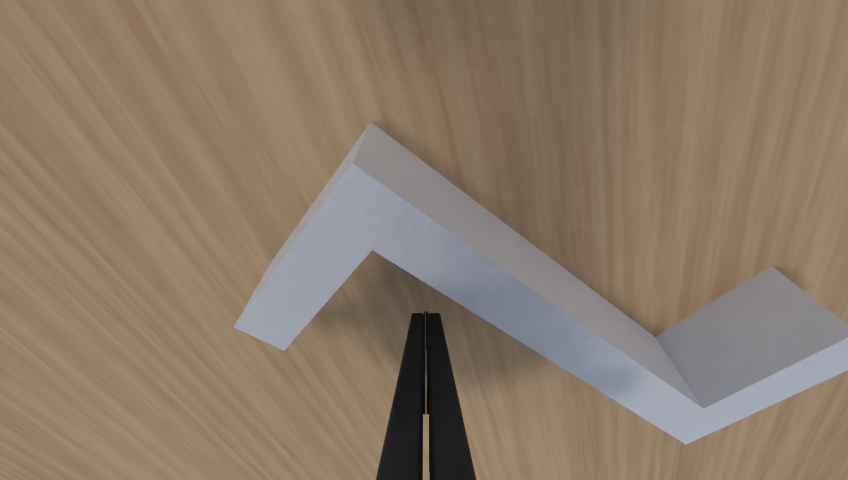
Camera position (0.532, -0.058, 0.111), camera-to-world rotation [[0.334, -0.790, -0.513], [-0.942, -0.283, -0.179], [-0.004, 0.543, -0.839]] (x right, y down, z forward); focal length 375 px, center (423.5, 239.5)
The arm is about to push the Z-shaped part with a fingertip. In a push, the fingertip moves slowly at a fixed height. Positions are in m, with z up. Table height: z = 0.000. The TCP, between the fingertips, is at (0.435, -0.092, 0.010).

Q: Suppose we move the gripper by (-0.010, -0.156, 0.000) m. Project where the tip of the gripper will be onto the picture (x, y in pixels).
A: (734, 420)

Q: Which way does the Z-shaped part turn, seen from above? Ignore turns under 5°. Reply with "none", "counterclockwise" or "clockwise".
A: none

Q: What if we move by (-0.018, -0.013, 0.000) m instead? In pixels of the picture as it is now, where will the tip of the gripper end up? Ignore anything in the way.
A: (440, 361)

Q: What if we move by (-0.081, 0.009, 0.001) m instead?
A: (351, 436)
